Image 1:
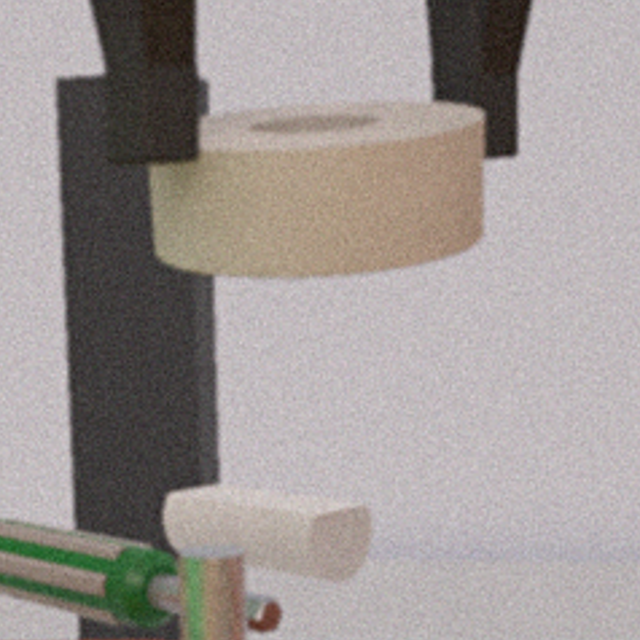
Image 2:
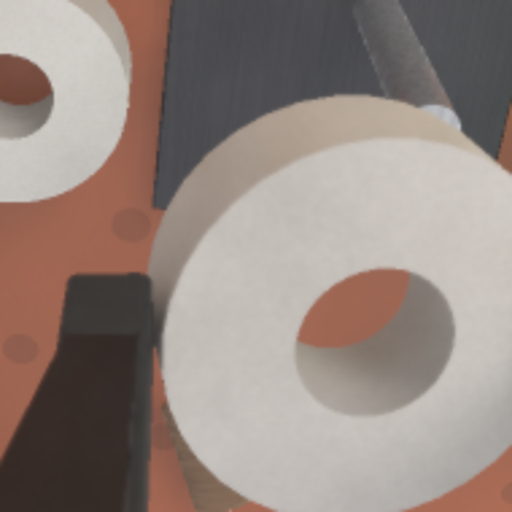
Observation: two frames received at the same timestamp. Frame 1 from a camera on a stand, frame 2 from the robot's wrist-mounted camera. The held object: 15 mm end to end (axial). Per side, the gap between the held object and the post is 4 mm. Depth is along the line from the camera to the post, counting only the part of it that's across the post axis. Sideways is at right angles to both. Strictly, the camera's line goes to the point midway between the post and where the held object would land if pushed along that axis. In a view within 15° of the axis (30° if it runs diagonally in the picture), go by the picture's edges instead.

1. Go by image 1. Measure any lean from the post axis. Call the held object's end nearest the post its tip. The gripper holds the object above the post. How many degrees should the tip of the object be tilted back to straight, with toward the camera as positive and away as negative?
+11°
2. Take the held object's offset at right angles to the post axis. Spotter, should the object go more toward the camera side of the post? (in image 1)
Yes
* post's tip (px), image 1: x=211, y=551
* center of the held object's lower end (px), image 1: x=317, y=241
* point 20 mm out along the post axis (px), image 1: x=207, y=399
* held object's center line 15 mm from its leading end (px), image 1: x=313, y=126
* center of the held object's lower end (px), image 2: x=338, y=281
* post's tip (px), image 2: x=431, y=132
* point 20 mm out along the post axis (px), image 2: x=460, y=199
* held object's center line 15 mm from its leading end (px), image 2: x=375, y=343
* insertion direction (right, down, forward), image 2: [-0.01, -0.57, 0.82]
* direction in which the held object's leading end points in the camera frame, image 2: [-0.14, -0.44, 0.89]
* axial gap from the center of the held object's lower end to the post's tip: 39.5 mm
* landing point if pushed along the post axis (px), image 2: x=306, y=130
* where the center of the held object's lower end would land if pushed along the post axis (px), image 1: x=323, y=533
